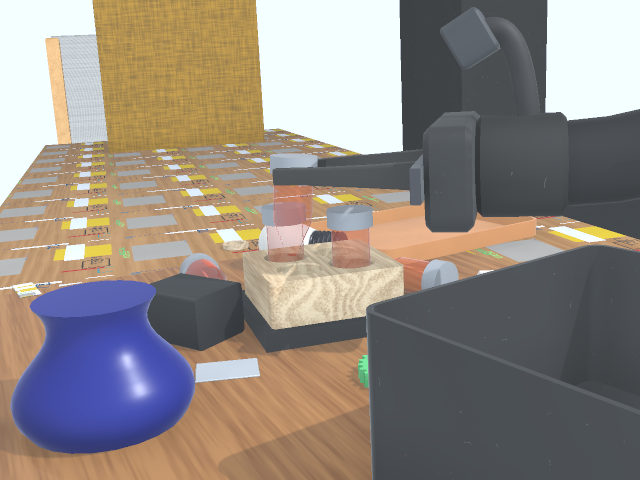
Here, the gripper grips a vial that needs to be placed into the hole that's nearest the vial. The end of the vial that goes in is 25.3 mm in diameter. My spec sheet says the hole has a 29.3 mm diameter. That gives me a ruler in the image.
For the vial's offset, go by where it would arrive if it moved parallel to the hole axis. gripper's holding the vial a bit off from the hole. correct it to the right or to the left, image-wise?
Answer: to the right
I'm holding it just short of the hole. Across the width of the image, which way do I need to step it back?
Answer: To the right.
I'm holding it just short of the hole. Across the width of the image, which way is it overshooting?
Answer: To the left.
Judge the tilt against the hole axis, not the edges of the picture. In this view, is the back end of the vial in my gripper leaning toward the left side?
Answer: No
